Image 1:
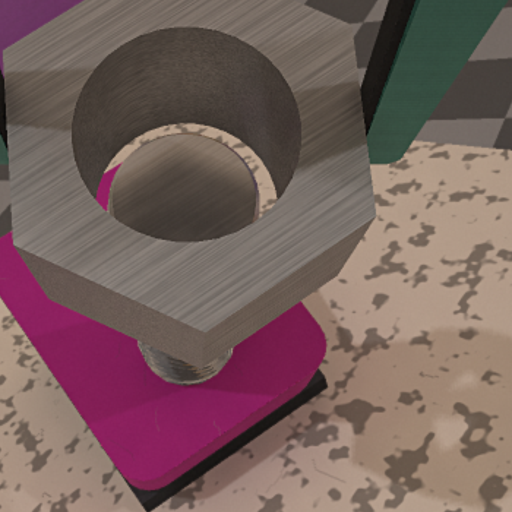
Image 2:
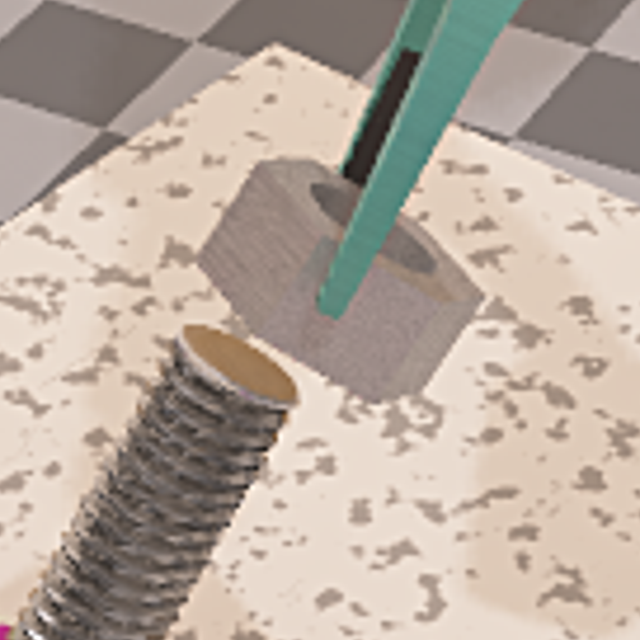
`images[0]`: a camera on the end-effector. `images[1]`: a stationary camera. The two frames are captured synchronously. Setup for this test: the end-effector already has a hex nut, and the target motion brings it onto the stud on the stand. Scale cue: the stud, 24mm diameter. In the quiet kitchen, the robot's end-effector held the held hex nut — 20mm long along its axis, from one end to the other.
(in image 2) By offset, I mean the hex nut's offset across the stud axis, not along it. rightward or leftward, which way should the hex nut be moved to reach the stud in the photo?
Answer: leftward
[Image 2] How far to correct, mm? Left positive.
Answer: 7 mm
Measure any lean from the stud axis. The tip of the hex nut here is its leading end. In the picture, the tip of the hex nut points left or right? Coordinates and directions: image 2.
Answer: left
